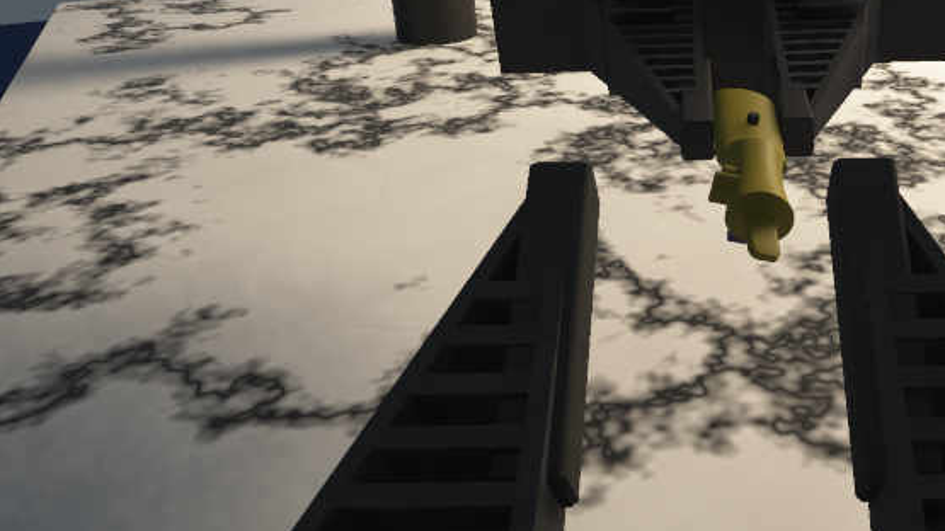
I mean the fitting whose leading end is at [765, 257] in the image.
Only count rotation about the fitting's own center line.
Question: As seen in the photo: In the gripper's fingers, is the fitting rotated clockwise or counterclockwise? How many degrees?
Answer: clockwise, 14.9 degrees
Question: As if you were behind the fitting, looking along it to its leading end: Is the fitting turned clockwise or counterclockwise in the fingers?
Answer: counterclockwise
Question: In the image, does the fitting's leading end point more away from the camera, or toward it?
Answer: toward
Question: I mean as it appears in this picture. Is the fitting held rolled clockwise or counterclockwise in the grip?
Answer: clockwise
